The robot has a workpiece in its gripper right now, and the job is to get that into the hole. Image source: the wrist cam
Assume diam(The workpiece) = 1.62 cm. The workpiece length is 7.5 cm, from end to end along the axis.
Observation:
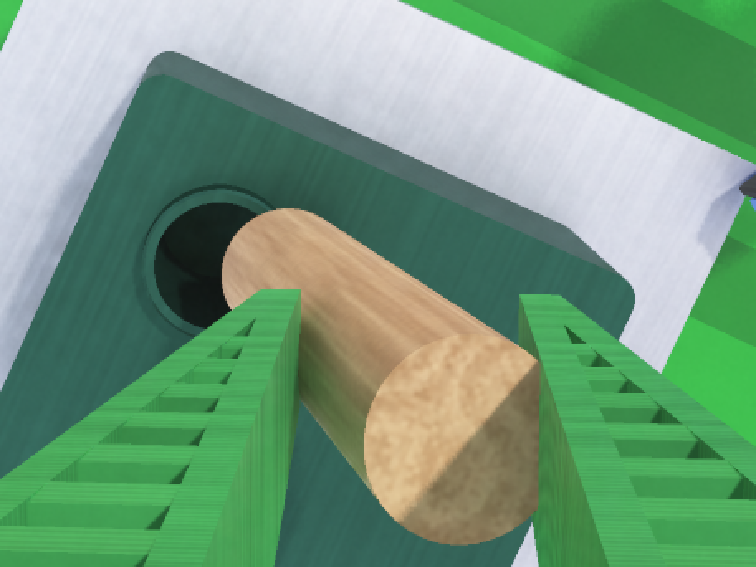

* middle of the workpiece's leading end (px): (286, 273)
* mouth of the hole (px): (219, 266)
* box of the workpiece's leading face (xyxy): [221, 208, 350, 338]
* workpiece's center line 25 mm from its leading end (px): (328, 312)
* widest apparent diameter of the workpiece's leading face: 132 px
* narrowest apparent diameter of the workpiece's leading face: 126 px
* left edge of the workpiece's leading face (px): (221, 276)
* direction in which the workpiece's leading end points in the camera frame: [-0.21, -0.03, 0.98]
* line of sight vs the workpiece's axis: 14°
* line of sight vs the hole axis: 13°
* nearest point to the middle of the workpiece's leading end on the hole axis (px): (219, 276)
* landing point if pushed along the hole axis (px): (284, 263)
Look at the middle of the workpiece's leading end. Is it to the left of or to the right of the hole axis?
right
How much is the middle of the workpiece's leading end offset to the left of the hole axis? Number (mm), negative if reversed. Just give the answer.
-8.3
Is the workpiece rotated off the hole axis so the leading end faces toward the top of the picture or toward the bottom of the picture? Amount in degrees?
3° down
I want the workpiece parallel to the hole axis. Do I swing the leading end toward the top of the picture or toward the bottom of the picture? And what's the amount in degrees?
3° up
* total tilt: 9°
